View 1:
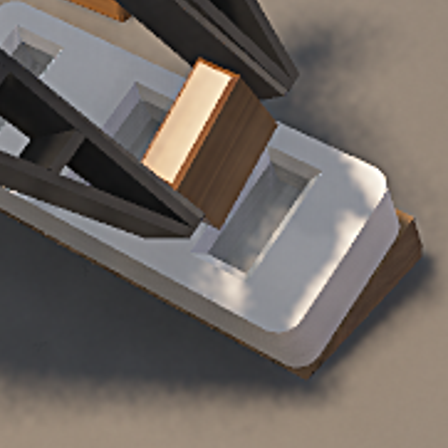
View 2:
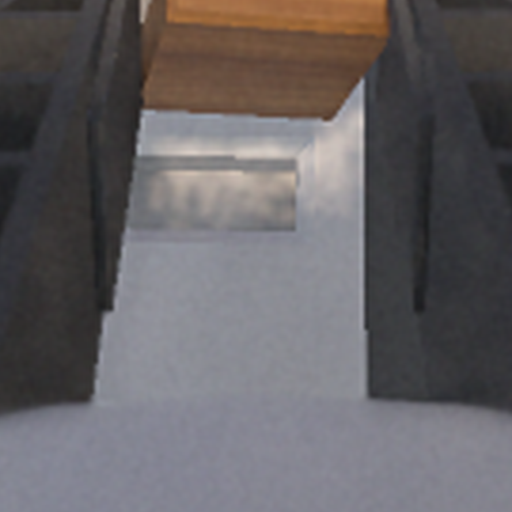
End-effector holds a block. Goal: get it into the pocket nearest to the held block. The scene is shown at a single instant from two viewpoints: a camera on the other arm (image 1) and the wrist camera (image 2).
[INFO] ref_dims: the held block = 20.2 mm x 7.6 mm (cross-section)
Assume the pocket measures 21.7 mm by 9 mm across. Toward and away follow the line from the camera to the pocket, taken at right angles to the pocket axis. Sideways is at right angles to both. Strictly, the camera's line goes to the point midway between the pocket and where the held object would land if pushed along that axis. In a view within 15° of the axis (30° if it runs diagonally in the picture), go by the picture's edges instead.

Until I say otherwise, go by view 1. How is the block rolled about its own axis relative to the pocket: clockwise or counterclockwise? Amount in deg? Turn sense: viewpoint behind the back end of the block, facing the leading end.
Counterclockwise, 1 degree

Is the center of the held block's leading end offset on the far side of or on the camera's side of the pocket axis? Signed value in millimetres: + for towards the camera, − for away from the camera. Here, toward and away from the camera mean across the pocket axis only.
+6.2

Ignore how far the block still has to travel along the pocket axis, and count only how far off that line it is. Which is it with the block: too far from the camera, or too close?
Too close to the camera, 6.2 mm.

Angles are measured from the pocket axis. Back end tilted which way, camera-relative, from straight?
Toward the camera.

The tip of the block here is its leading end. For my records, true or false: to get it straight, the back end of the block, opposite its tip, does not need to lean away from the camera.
False

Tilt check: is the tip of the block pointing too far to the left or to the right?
right

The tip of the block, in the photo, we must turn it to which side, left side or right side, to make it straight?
left
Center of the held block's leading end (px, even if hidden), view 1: (231, 169)
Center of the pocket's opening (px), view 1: (256, 211)
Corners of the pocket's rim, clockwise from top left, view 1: (268, 156), (307, 175), (243, 269), (204, 248)
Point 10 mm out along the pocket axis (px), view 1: (243, 186)
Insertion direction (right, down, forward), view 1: [0.22, 0.45, 0.87]
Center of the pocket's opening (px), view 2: (205, 188)
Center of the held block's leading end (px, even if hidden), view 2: (233, 83)
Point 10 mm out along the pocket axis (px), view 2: (201, 168)
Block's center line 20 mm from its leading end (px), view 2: (272, 6)
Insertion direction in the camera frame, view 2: [0.02, 0.30, 0.95]
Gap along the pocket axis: 26.3 mm
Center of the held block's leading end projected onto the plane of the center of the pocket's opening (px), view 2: (237, 148)
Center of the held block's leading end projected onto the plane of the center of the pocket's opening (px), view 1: (267, 238)
